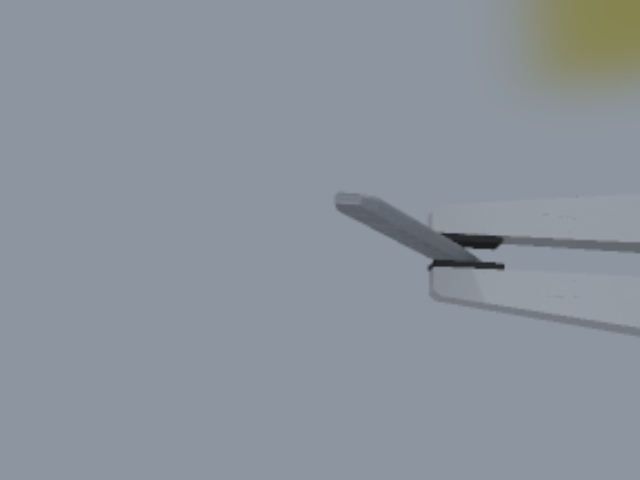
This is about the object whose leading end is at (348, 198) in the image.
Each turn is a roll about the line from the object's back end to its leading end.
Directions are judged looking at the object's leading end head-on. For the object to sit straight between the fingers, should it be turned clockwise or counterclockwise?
counterclockwise
